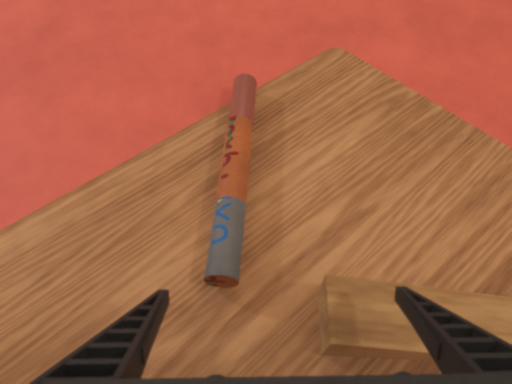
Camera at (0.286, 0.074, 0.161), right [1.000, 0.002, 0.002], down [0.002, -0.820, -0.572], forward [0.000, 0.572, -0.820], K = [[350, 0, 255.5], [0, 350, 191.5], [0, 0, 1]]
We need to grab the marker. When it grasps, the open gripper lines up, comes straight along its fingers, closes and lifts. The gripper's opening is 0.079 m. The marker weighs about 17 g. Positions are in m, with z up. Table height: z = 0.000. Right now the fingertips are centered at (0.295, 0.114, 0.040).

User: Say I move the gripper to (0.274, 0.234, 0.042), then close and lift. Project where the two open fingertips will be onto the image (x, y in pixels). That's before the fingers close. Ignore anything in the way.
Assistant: (160, 75) and (306, 74)

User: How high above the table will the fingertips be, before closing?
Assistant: 0.042 m

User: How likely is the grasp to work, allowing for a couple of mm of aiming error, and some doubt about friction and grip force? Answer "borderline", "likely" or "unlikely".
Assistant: unlikely

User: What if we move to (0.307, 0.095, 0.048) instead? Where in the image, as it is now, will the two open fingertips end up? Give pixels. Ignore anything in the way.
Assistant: (195, 352) and (458, 348)

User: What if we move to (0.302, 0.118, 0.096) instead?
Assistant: (152, 198) and (499, 194)
